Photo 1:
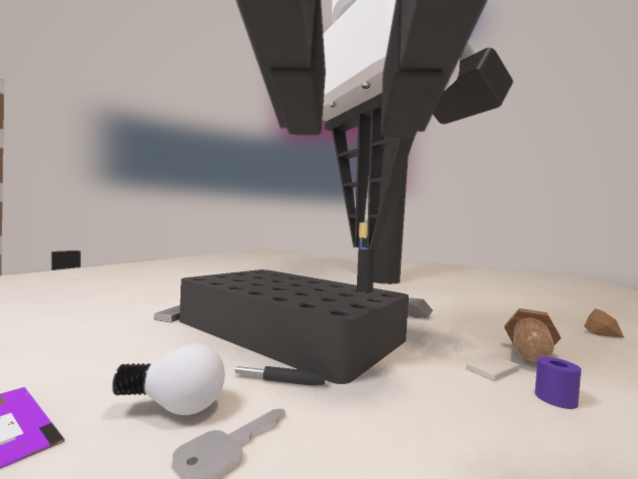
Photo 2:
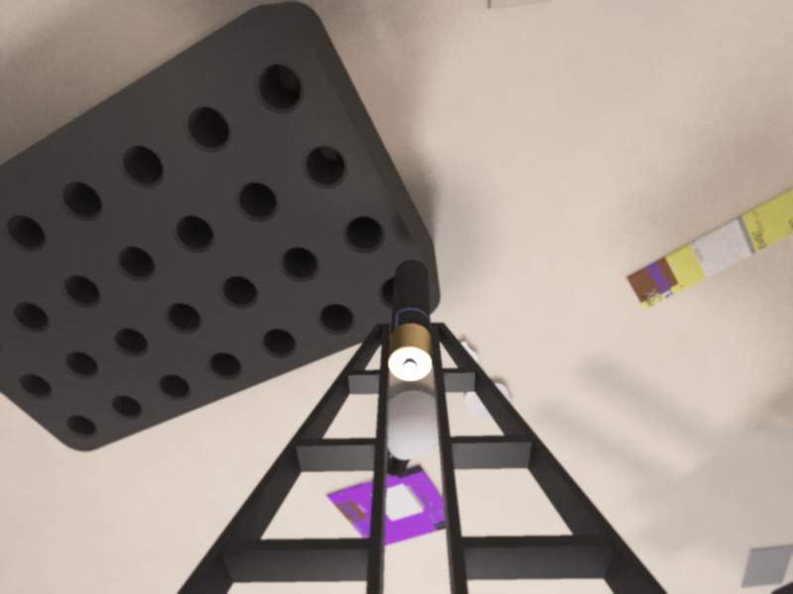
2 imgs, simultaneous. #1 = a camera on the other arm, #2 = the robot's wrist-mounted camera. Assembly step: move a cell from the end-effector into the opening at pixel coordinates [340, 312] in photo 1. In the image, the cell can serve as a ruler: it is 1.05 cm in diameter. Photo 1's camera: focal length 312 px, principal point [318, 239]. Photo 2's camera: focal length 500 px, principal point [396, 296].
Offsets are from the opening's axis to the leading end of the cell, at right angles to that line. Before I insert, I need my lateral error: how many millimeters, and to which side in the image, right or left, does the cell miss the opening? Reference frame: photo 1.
15 mm, right

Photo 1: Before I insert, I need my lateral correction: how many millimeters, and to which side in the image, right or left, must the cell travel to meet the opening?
15 mm, left

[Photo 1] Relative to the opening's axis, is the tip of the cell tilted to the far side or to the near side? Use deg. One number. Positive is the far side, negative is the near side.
-1

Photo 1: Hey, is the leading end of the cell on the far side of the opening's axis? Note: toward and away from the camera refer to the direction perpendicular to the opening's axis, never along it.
yes

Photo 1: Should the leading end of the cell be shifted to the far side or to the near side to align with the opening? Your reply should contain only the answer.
near side

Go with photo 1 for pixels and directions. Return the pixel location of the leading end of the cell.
[364, 292]

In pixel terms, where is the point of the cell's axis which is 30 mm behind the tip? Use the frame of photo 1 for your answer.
[366, 244]

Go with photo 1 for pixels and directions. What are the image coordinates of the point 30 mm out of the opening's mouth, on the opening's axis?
[342, 265]

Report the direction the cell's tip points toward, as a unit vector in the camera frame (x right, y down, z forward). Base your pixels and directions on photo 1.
[-0.04, 1.00, 0.02]

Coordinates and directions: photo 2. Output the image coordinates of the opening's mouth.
[398, 293]

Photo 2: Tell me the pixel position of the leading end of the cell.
[411, 274]

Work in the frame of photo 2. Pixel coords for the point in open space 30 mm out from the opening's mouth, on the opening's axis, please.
[397, 345]

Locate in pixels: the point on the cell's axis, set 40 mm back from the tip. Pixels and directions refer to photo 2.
[410, 353]

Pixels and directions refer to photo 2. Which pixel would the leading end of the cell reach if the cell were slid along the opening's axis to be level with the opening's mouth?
[411, 254]

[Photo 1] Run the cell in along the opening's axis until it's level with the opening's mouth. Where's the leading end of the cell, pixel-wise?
[363, 312]
